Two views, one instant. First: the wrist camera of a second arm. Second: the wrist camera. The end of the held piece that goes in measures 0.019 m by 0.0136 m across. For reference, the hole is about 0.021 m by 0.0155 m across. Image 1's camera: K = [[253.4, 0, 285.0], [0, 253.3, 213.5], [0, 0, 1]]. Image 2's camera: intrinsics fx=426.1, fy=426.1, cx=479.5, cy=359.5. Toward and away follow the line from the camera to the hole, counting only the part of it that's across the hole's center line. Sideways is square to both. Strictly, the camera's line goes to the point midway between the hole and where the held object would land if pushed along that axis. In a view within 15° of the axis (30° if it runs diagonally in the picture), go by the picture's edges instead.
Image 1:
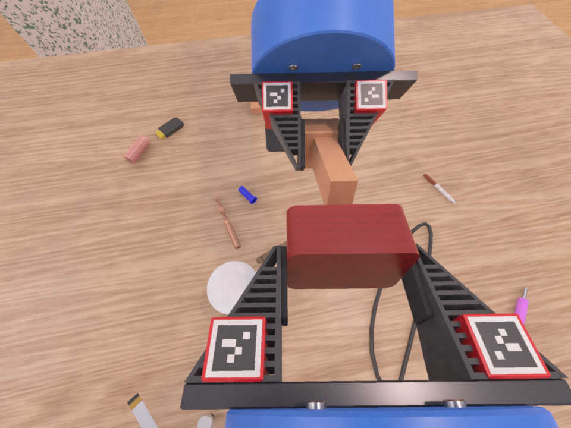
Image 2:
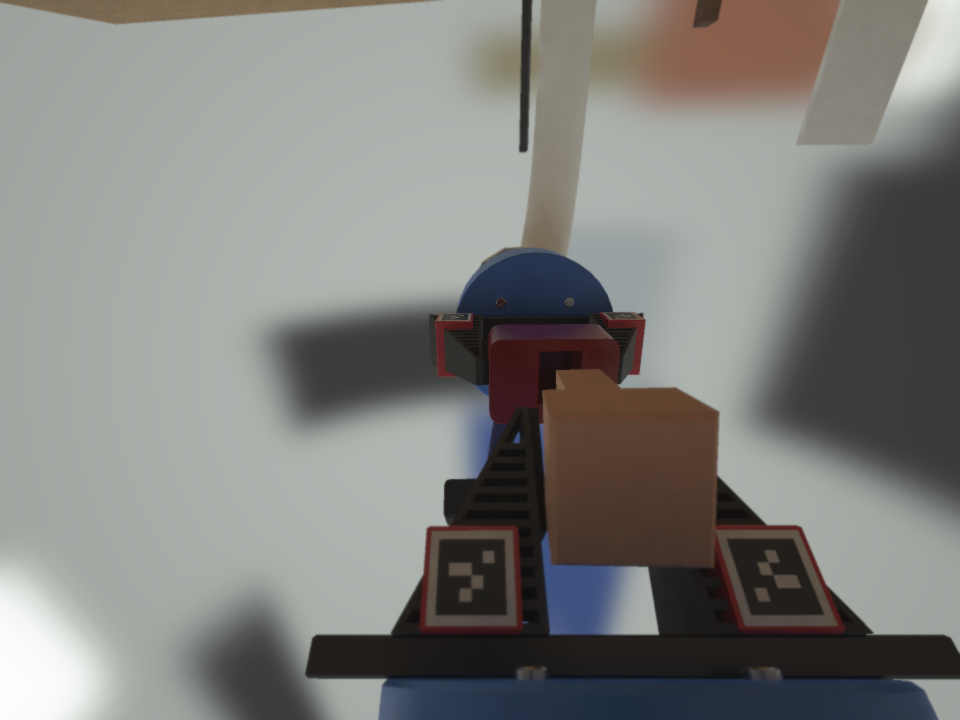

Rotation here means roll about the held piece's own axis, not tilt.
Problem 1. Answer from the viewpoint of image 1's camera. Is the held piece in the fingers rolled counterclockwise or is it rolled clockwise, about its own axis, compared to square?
clockwise

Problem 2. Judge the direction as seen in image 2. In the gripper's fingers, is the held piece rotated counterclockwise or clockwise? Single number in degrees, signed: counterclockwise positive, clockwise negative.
+1.8
